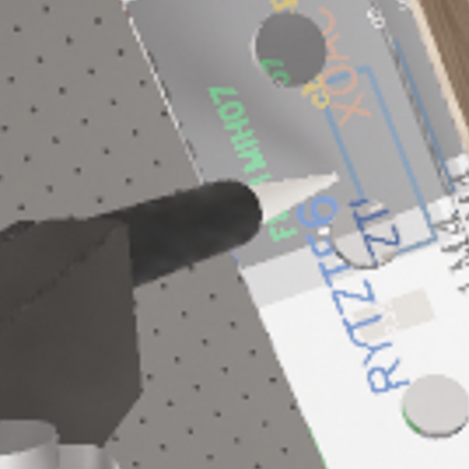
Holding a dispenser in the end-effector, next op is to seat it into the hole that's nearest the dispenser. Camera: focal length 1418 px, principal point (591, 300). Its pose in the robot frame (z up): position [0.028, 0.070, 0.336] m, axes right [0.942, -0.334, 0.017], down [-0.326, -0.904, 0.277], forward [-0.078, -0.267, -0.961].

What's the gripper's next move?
Tilt the dispenser's tail end 10.4° right and 4.3° toward the bottom of the picture, pivoting on its leading end. Shift the dispenser 4 mm right and 9 mm toward the bottom of the picture. Then guide it straight in.
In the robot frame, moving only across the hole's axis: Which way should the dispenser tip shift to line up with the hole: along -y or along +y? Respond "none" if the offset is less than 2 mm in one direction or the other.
-y
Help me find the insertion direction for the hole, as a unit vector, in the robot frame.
[0.00, 0.00, -1.00]
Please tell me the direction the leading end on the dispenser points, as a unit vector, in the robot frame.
[0.15, -0.13, -0.98]
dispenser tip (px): (333, 177)
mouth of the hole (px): (365, 235)
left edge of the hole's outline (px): (328, 235)
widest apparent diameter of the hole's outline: 74 px
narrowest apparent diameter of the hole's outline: 70 px
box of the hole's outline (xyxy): [328, 199, 401, 270]
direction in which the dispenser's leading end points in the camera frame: [0.16, -0.20, 0.97]
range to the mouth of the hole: 21.5 cm
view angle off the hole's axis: 15.6°
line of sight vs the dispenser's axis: 20.9°
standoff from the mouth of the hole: 4 mm
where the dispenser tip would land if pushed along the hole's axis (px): (337, 172)
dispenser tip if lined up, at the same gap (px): (361, 241)
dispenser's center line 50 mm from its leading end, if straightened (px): (262, 265)
